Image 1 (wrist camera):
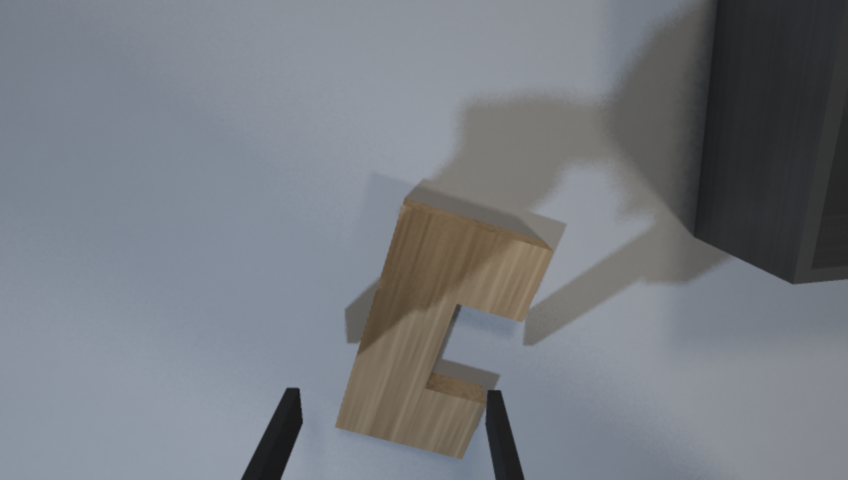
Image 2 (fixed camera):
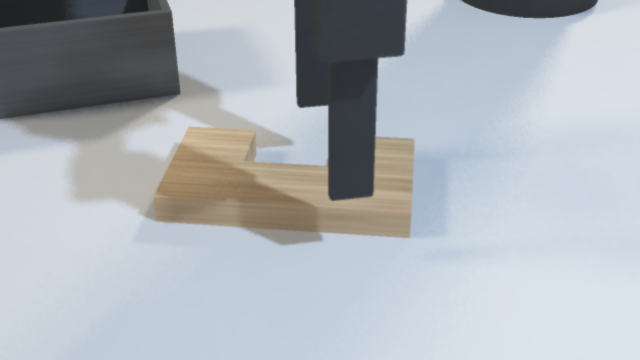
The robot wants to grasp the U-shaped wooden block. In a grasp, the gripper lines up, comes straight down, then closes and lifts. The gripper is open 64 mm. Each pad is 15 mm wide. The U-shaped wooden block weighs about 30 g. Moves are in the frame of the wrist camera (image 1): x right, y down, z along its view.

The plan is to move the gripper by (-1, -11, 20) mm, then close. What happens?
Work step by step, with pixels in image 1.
Open fingertips: (315, 356) and (475, 358)
Their height above the table: 5 mm
Way in: clear.
The fingers overlap it by 7 mm from their tips.
Width at the pads: 34 mm
Once gripped, the pads press on it about 10° from head-on.
Weight: about 30 g
Center of mass: (427, 335), 17 mm horizontally from the middle of where it's gripped
The pads can hold that.
Answer: It's held firmly, and lifts cleanly.
